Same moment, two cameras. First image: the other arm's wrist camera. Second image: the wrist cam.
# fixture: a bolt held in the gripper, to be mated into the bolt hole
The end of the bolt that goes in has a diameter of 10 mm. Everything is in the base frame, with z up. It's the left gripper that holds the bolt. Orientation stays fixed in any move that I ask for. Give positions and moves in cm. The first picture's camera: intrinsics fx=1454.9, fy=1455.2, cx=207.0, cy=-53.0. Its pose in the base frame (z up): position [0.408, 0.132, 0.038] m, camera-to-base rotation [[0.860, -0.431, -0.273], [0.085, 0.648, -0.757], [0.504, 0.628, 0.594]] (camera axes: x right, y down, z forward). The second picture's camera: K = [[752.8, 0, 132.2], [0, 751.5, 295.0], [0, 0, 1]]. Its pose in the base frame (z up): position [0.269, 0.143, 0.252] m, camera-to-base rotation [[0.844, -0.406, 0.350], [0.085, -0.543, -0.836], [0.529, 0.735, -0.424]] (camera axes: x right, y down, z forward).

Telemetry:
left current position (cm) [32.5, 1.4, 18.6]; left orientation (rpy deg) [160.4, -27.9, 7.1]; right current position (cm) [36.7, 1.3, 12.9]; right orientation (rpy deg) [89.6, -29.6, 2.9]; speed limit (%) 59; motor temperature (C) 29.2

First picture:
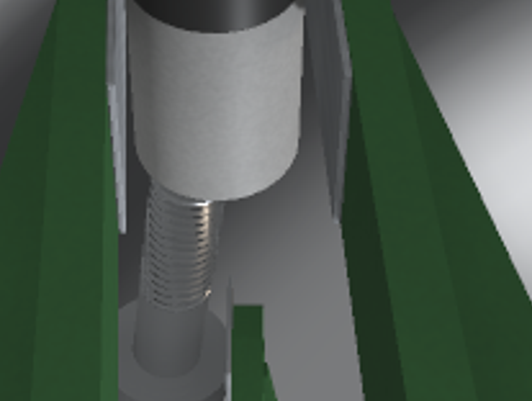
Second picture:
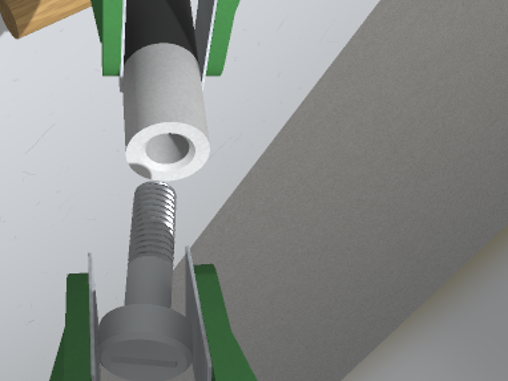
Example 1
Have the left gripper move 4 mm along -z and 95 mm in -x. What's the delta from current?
[-9.5, 0.0, -0.4]

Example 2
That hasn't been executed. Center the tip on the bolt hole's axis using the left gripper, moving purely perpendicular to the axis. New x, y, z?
[32.8, 1.7, 18.8]
